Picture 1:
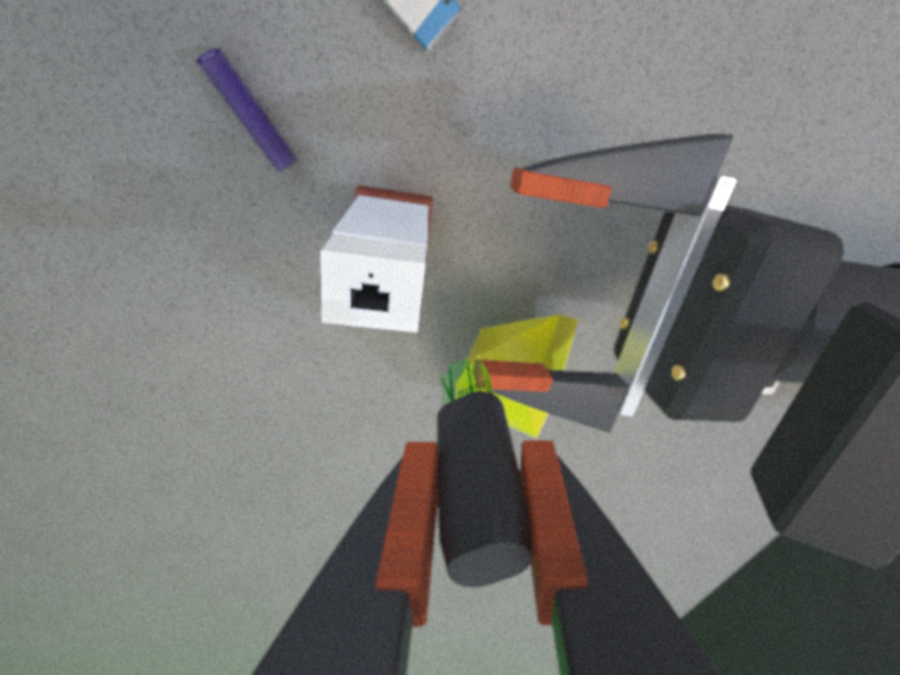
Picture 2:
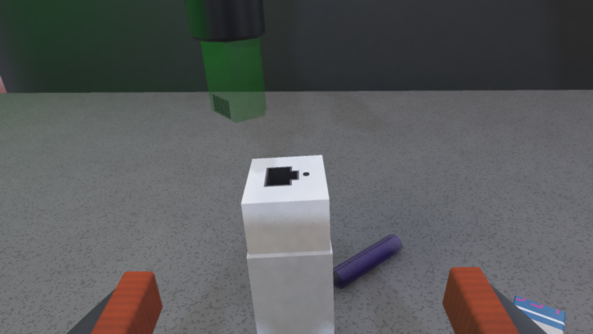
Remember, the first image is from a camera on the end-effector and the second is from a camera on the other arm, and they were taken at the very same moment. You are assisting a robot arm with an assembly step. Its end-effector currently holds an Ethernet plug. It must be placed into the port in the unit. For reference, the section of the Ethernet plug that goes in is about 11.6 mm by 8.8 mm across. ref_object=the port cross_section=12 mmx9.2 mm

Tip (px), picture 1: [465, 376]
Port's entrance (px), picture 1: [369, 300]
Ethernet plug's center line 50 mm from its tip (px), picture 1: [488, 558]
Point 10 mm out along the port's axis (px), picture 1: [365, 315]
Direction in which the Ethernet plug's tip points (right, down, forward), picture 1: [-0.09, -0.50, 0.86]
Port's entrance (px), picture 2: [278, 176]
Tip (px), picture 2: [237, 113]
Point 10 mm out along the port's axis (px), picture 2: [275, 145]
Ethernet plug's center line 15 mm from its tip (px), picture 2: [227, 37]
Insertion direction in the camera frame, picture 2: [0.06, 0.90, 0.42]
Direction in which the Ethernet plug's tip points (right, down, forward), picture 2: [0.06, 0.90, 0.42]
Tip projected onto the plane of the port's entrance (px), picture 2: [252, 231]
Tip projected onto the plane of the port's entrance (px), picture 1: [459, 324]
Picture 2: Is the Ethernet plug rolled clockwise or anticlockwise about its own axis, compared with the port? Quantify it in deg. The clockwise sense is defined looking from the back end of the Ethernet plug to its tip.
Anticlockwise, 34.0°
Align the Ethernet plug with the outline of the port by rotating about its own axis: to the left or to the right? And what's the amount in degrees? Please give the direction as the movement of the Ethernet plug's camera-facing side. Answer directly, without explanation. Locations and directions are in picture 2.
Left, 34.0°
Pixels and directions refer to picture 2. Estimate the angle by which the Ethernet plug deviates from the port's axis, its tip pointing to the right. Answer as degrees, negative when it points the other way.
0.0
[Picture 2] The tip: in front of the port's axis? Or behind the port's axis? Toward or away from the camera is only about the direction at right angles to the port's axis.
In front
